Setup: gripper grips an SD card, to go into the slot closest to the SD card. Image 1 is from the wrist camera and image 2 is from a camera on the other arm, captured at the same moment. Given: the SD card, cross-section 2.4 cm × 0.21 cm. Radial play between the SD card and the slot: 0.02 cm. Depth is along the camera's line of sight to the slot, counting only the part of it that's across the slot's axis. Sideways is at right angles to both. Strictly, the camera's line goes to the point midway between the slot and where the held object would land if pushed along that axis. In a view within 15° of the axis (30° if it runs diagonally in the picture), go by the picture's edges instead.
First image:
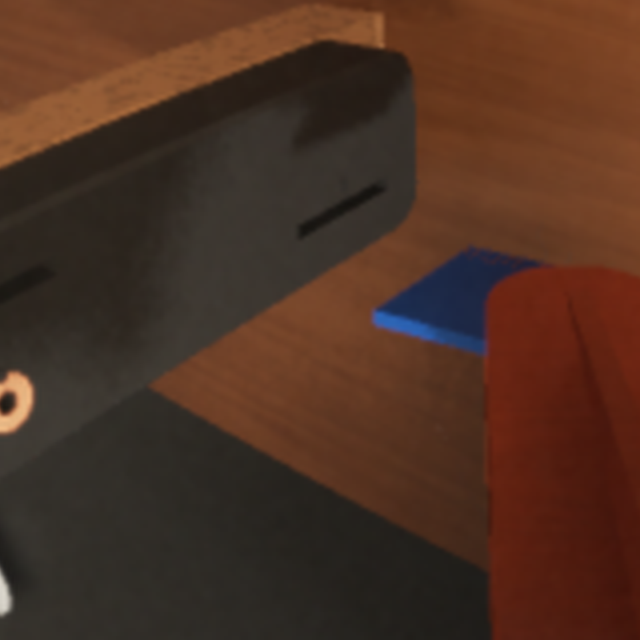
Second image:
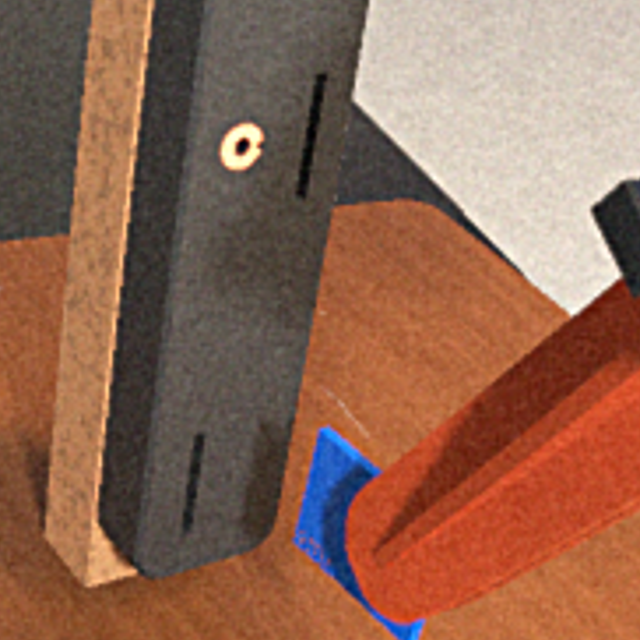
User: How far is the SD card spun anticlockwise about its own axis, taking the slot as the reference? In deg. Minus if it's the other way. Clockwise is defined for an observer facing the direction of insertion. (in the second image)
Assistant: -2

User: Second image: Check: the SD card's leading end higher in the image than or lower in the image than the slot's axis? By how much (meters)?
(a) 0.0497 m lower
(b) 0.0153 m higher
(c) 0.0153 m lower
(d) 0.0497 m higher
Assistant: b

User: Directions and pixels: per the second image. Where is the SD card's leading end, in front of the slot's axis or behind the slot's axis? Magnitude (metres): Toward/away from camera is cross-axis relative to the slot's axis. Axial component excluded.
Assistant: in front, 0.0125 m

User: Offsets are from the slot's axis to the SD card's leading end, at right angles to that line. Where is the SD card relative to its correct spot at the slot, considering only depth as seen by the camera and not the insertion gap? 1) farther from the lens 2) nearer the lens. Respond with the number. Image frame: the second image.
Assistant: 2

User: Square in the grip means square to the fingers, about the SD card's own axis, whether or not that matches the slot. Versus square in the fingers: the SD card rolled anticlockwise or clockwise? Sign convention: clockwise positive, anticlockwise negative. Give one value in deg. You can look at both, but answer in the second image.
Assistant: 0
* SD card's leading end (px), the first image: (423, 282)
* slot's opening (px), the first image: (344, 207)
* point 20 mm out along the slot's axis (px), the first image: (442, 234)
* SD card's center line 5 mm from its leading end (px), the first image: (453, 290)
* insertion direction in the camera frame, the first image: [-0.83, -0.25, 0.50]
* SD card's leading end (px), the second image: (310, 484)
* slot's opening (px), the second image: (192, 486)
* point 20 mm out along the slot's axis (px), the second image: (249, 545)
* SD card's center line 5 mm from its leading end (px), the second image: (327, 500)
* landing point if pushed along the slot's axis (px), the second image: (218, 397)
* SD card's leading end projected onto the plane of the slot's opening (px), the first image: (265, 234)
